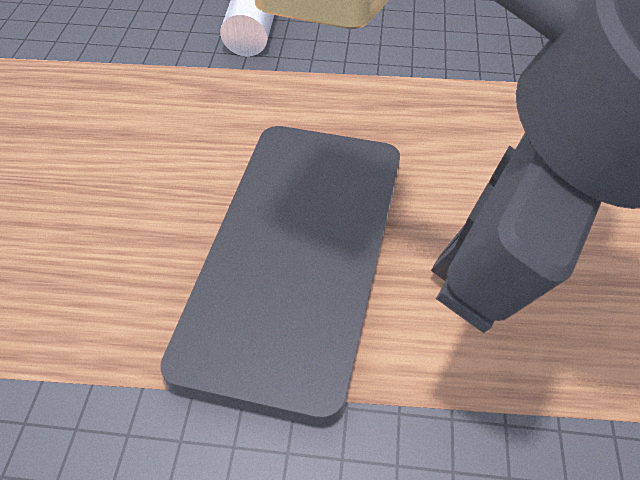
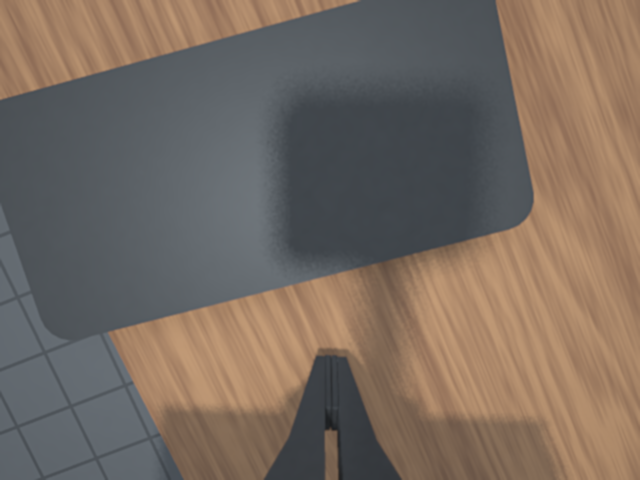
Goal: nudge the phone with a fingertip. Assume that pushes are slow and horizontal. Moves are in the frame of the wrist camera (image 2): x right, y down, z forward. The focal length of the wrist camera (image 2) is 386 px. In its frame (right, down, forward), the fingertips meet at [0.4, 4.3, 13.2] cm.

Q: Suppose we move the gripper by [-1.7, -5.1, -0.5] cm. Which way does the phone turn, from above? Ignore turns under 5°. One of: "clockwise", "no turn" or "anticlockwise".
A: no turn
